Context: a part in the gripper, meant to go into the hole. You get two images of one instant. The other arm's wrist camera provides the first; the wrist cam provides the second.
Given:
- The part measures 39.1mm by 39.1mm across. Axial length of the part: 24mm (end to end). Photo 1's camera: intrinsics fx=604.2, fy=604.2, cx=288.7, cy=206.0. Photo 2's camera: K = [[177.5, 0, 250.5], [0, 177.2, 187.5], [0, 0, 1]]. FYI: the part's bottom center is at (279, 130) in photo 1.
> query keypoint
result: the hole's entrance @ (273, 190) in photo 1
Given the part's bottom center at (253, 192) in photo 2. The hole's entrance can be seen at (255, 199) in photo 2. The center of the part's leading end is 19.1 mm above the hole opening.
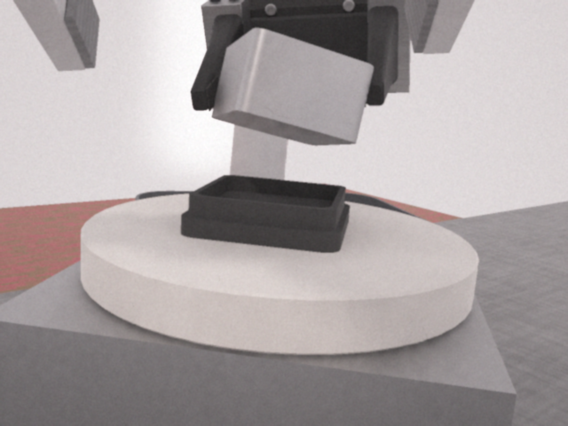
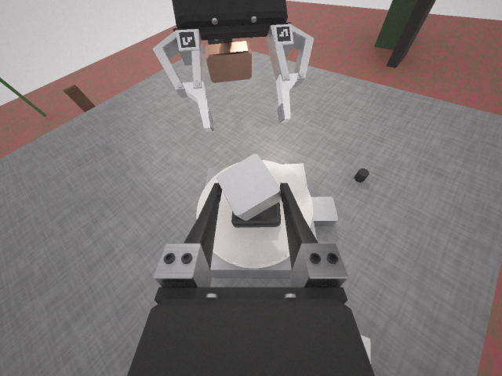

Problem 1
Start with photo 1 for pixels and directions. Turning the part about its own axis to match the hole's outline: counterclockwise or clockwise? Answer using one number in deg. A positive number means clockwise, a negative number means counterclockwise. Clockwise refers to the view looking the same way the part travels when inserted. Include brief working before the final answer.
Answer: Across its bottom, its midline runs from (221, 114) to (334, 145)
Matched to the hole, that would run from (221, 117) to (339, 143)
So it's rolled about 27° counterclockwise
Final answer: 27

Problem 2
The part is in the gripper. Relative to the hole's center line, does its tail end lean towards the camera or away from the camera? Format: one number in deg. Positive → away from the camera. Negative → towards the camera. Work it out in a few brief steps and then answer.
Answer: If it were straight, the part would be seen about 85° from end-on
It's seen about 97° from end-on
Its tail end leans 97 - 85 = 12° away from the camera, so its bottom points towards the camera
Final answer: 12

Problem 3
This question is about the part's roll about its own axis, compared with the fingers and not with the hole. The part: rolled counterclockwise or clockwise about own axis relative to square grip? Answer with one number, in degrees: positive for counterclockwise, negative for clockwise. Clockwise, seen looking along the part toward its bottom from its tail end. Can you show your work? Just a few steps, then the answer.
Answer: Across its bottom, its midline runs from (221, 114) to (334, 145)
Square in the fingers, that would run from (221, 117) to (339, 143)
So it's rolled about 28° counterclockwise
Final answer: 28

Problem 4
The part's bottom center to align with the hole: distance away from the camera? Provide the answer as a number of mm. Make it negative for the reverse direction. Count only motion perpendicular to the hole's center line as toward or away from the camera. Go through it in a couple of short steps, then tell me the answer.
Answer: Photo 1: bottom at (279, 130), hole at (273, 190)
Photo 2: bottom at (253, 192), hole at (255, 199)
Let g be the gap along the axis, d the offset away from photo 1's camera, and s the offset to the right in photo 1
s ≈ 0.6 mm
In photo 1 it looks 19.2 mm out along the axis: 0.98 g + 0.18 d = 19.2
In photo 2 it looks 7.1 mm out along the axis: 0.47 g - 0.88 d = 7.1
Solving: g = 19.2 mm, d = 2.2 mm
Final answer: -2.2

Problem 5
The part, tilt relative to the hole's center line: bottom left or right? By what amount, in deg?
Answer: 9° left

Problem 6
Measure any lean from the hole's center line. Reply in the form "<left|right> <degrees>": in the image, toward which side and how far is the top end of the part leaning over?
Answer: right 9

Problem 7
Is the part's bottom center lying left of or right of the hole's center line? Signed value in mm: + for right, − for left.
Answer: 0.6

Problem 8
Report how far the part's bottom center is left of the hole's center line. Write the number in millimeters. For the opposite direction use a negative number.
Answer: -0.6
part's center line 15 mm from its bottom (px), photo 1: (290, 84)
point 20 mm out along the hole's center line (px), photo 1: (278, 127)
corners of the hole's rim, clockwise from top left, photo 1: (194, 194), (229, 175), (340, 186), (330, 208)
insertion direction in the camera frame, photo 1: [-0.07, 0.98, 0.20]
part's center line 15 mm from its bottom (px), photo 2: (249, 186)
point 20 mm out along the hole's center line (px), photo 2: (253, 189)
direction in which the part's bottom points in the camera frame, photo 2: [0.23, 0.32, 0.92]
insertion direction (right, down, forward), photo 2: [0.11, 0.52, 0.84]
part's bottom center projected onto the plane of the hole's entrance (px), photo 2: (255, 202)
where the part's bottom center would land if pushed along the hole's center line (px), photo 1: (275, 189)
